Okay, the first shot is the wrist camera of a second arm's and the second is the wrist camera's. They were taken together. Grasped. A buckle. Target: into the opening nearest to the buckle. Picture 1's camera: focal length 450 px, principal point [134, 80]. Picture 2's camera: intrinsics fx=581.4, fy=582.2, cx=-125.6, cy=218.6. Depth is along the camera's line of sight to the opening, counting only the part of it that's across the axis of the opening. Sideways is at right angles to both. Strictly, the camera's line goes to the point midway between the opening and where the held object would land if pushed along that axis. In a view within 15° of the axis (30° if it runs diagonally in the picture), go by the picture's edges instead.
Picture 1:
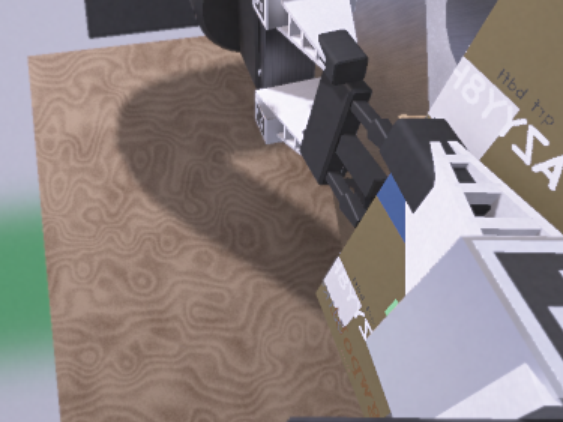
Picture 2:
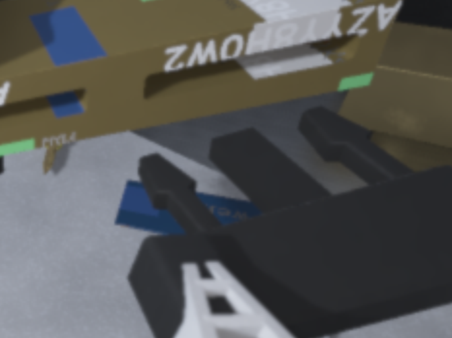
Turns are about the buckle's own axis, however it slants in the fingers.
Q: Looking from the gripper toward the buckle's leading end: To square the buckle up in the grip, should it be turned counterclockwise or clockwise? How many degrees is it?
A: clockwise, 13°
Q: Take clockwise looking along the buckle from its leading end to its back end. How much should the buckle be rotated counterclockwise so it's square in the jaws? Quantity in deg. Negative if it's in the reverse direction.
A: 13
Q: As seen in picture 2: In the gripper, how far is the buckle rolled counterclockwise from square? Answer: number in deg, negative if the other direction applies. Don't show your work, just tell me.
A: 13
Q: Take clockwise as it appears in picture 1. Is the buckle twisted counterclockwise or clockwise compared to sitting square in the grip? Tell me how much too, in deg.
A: clockwise, 13°
